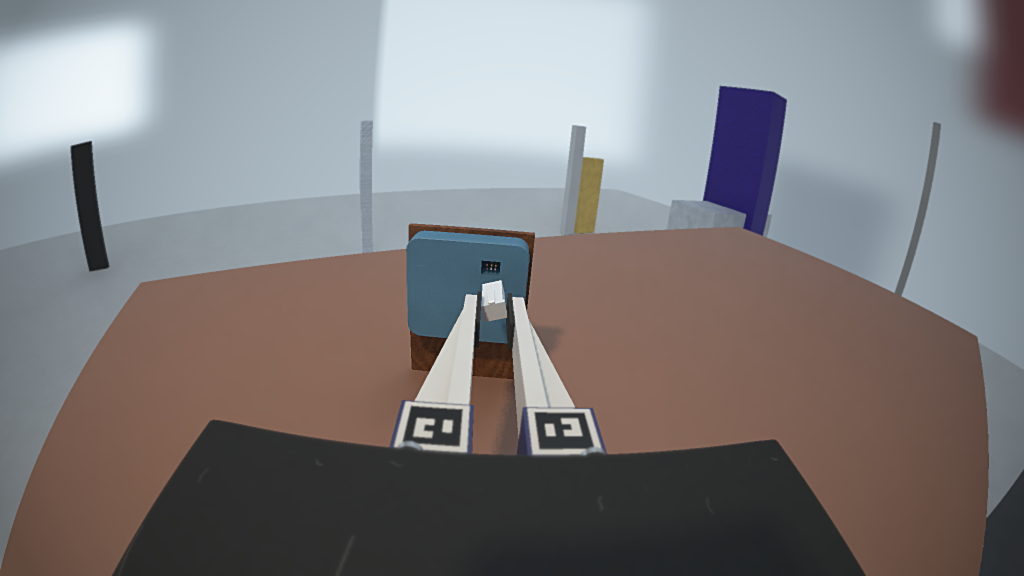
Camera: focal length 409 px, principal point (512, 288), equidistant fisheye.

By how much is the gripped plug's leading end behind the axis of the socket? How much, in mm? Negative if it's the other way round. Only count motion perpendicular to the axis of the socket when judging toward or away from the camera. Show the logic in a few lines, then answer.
Leading end at (493, 288), socket at (490, 268)
Gap along the axis ≈ 18.4 mm
Pushed straight in, it lands at (496, 273)
Its miss has a component of 4.2 px away from the viewer
Scale that way ≈ 1.94 px/mm
Offset = 4.2 / 1.94 = 2.2 mm
Final answer: 2.2
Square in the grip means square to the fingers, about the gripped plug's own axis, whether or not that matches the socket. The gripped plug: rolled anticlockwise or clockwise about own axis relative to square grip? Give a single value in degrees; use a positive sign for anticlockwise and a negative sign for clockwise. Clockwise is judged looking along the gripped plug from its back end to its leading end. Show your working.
Across its leading end, its midline runs from (484, 290) to (503, 286)
Square in the fingers, that would run from (484, 288) to (503, 289)
So it's rolled about 17° anticlockwise
Final answer: 17
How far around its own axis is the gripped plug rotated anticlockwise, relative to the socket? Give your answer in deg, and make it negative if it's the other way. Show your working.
Across its leading end, its midline runs from (484, 290) to (503, 286)
Matched to the socket, that would run from (484, 288) to (503, 289)
So it's rolled about 17° anticlockwise
Final answer: 17
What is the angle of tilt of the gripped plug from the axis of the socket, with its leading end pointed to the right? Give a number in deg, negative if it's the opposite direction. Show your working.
Leading end at (493, 288)
20 mm back along its center line: (493, 308)
If it were straight, that would be at (490, 308)
The difference has a component of 3.3 px to the right
At about 2.52 px/mm, that's 3.3 / 2.52 = 1.3 mm
Its back end leans asin(1.3 / 20) = 4° that way, so its leading end points to the left
Final answer: -4
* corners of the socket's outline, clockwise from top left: (481, 260), (500, 262), (499, 275), (480, 274)
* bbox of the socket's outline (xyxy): [480, 260, 500, 275]
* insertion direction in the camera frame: [0.02, -0.39, 0.92]
